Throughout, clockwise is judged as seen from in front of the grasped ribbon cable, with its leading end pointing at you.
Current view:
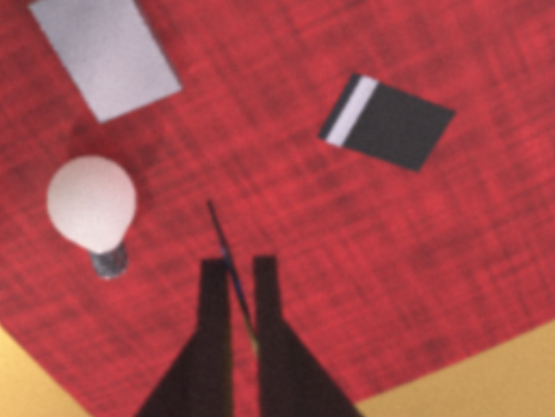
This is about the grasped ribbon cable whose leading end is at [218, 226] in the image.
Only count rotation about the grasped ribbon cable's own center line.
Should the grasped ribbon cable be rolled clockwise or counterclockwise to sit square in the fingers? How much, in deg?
clockwise, 15 degrees
